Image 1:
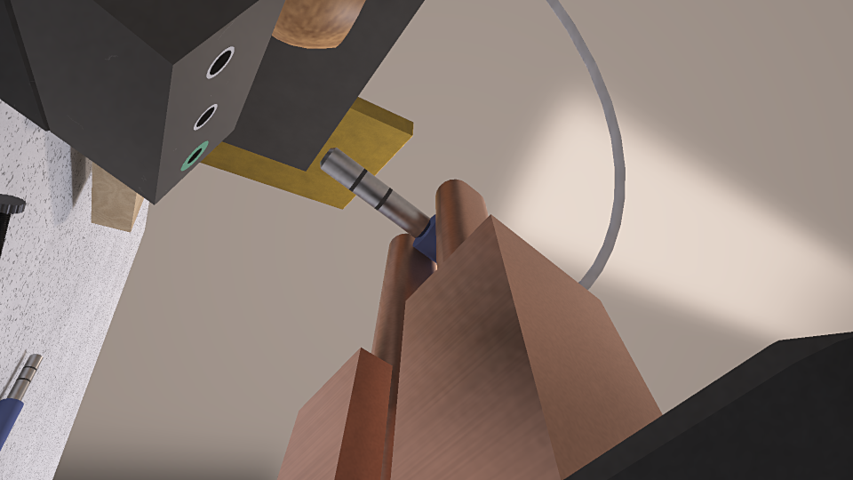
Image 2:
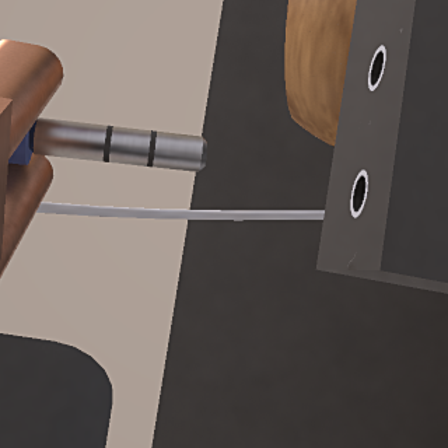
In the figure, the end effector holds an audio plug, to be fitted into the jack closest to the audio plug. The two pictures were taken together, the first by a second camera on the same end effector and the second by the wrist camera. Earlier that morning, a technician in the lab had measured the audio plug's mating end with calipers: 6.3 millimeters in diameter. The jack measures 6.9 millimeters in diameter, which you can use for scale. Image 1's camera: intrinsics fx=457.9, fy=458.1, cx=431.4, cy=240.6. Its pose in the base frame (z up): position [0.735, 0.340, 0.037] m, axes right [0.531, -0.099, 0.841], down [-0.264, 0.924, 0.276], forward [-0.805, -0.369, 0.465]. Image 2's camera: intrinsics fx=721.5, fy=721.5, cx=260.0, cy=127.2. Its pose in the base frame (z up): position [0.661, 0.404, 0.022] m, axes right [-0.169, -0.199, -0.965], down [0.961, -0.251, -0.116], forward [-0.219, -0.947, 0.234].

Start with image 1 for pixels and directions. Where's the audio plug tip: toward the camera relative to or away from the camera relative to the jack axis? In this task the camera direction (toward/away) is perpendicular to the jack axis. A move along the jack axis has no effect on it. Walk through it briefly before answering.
Image 1: leading end at (325, 155), jack at (220, 62)
Image 2: leading end at (205, 154), jack at (359, 193)
Let g be the gap along the axis, d the offset away from image 1's camera, and s the offset downward in image 1
s ≈ 0.9 mm
In image 1 it looks 28.4 mm out along the axis: 0.97 g + 0.25 d = 28.4
In image 2 it looks -1.3 mm across the axis (down is positive): -0.74 d - 0.67 s = -1.3
Solving: g = 29.0 mm, d = 0.9 mm
So: Away

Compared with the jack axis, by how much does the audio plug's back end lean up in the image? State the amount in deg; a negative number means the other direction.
+3

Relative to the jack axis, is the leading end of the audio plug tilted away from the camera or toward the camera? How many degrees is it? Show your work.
Leading end at (325, 155)
30 mm back along its center line: (425, 230)
If it were straight, that would be at (419, 234)
The difference has a component of 2.0 px toward the camera
At about 1.01 px/mm, that's 2.0 / 1.01 = 2.0 mm
Its back end leans asin(2.0 / 30) = 4° that way, so its leading end points away from the camera
So: 4 degrees away
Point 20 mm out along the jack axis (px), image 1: (296, 126)
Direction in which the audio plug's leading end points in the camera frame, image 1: [-0.78, -0.58, -0.22]
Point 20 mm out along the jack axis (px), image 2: (253, 172)
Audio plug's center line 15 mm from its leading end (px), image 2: (120, 145)
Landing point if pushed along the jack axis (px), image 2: (360, 186)
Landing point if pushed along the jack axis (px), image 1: (218, 66)

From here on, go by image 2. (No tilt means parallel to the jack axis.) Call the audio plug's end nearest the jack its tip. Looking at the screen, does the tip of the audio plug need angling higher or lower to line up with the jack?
Lower

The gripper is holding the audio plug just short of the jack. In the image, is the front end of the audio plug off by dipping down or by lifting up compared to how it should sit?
up
